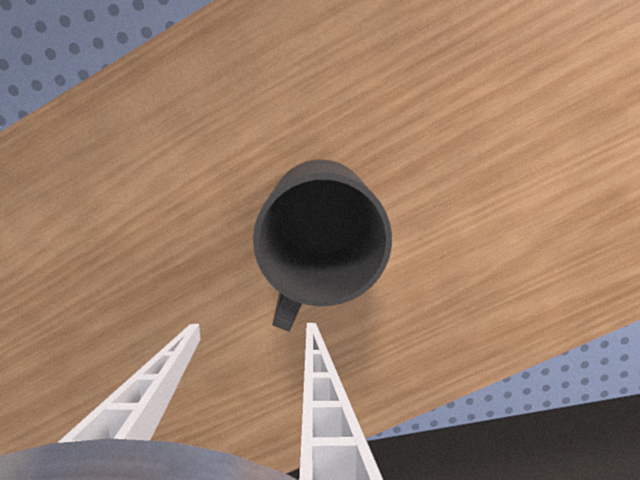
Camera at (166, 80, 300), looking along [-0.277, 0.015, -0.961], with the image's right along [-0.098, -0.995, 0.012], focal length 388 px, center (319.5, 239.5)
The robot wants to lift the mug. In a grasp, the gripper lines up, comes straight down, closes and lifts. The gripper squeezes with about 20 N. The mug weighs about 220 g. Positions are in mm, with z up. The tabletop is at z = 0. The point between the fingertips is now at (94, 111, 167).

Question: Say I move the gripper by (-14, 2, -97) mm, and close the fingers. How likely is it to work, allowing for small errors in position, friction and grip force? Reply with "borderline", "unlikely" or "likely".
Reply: likely

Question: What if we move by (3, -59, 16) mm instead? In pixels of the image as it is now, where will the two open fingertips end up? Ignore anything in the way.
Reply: (358, 332) and (478, 331)

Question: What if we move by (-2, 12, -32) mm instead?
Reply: (194, 303) and (283, 302)
